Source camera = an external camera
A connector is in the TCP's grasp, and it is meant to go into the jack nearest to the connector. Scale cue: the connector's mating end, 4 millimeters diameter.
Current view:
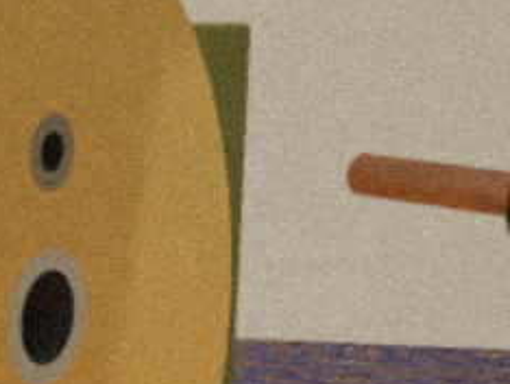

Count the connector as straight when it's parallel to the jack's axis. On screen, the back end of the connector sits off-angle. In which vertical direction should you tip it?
Up
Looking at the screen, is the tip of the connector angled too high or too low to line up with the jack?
Too high
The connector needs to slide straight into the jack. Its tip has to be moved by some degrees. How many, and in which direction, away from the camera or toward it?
7 degrees, toward the camera.
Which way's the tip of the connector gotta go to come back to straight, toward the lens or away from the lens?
Toward
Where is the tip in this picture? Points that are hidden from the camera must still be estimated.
(354, 173)
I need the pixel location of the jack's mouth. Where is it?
(52, 151)
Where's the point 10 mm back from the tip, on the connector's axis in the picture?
(451, 186)
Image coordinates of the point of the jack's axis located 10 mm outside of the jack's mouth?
(134, 157)
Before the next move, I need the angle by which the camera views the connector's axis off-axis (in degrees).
58 degrees
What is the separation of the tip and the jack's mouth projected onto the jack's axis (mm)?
34 mm
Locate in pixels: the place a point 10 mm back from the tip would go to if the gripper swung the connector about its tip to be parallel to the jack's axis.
(458, 180)
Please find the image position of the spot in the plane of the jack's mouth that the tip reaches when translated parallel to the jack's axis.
(47, 152)
